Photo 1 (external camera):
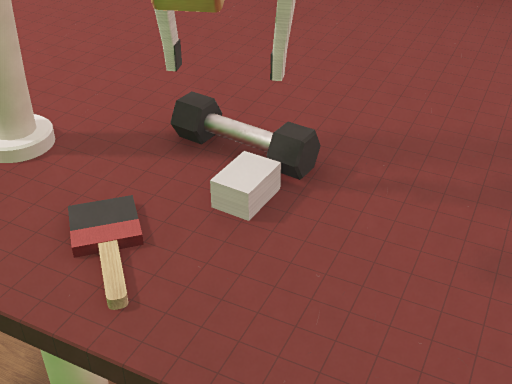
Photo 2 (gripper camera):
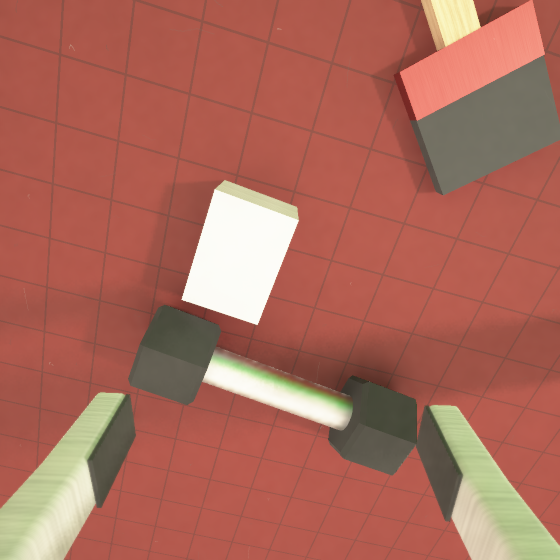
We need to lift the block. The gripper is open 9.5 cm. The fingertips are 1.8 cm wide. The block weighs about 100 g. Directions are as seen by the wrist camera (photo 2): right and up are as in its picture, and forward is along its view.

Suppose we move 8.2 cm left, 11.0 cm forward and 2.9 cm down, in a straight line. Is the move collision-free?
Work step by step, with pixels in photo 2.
Path of the gripper's tip: [276, 420] to [144, 402]
Height above the table: 13.8 cm to 4.9 cm
Nothing is in the way.
Answer: Yes.
